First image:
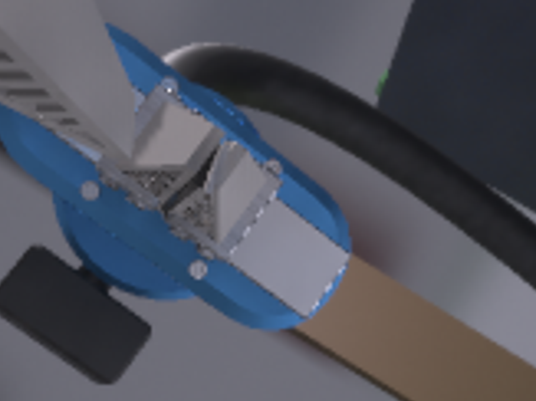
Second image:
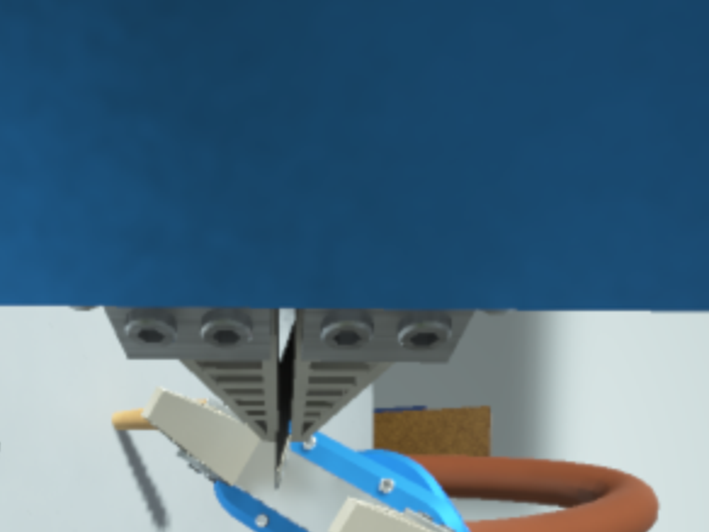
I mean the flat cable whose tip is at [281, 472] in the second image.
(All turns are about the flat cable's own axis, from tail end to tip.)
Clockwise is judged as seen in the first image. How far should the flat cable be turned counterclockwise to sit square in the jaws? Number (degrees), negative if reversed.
-15.4

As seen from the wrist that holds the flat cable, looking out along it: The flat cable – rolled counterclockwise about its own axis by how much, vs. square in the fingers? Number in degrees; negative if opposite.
-15.4
